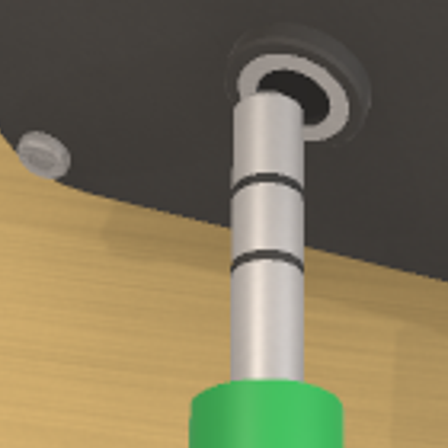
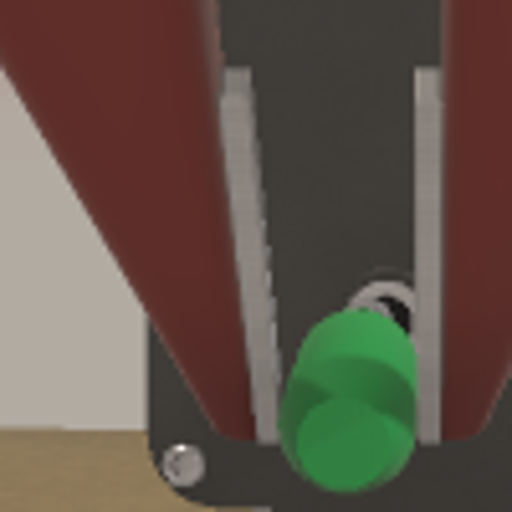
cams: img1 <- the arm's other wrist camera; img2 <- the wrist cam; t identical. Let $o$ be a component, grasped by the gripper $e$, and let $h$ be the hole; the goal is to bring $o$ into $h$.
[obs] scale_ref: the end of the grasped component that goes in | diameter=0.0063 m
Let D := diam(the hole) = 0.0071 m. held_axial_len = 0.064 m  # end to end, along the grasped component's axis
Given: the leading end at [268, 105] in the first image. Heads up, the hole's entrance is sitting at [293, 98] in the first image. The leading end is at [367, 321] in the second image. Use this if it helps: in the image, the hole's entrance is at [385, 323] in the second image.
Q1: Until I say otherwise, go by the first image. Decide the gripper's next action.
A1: Tilt the component's tail end 18 degrees left and 4 degrees to the near side, pivoting on its leading end. Move the component 2 mm right. Then slide it straight in.
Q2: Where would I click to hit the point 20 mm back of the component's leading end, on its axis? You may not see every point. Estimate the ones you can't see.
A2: [267, 303]
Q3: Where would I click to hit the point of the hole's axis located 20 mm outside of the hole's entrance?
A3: [228, 268]
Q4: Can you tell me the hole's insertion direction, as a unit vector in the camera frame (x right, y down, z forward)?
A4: [0.28, -0.86, 0.42]
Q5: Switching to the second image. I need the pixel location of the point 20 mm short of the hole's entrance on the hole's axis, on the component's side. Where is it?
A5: [332, 327]
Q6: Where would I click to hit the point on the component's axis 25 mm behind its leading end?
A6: [359, 360]
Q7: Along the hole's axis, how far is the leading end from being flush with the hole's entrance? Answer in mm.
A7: 2 mm
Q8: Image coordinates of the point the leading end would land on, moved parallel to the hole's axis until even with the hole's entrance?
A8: [371, 321]
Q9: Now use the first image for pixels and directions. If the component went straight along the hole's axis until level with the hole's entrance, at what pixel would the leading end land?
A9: [273, 91]
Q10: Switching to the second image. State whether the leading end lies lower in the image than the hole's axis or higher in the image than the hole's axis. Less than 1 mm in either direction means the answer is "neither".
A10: neither
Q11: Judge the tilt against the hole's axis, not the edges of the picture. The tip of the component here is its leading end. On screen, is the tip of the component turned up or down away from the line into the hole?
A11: up
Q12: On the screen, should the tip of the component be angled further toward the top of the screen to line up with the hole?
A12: No
